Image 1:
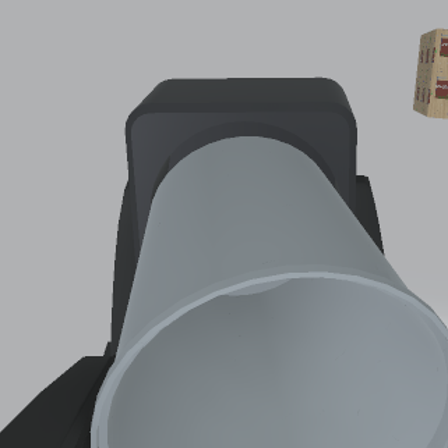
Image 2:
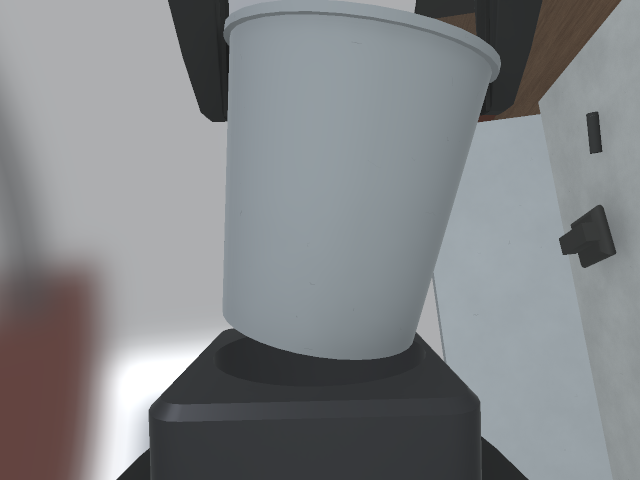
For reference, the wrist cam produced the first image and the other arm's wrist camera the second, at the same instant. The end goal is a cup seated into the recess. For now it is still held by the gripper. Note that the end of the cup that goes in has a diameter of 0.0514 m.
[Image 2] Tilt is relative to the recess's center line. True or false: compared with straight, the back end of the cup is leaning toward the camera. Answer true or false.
true
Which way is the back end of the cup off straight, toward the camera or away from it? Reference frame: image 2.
Toward the camera, by 7°.
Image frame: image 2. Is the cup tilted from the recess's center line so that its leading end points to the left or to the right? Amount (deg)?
left, 10°
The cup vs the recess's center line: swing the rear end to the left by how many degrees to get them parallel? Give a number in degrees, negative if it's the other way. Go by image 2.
+10
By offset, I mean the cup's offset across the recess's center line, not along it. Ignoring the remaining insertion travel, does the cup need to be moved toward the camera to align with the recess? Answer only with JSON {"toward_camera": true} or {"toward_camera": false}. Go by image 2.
{"toward_camera": true}
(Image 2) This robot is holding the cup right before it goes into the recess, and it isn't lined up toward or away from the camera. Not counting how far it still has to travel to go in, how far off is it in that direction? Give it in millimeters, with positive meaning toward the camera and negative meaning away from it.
-2 mm
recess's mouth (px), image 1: (246, 213)
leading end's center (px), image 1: (243, 220)
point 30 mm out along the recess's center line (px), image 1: (238, 264)
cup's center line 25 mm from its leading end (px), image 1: (255, 275)
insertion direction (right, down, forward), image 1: [0.00, -0.26, 0.96]
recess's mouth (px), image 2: (319, 349)
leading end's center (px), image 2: (318, 318)
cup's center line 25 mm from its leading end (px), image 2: (332, 228)
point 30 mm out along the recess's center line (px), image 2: (316, 238)
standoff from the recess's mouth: 8 mm
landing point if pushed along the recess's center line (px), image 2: (319, 348)
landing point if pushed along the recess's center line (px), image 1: (245, 208)
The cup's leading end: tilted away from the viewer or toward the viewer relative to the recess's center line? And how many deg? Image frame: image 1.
toward, 5°
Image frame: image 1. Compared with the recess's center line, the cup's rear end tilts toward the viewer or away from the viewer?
away
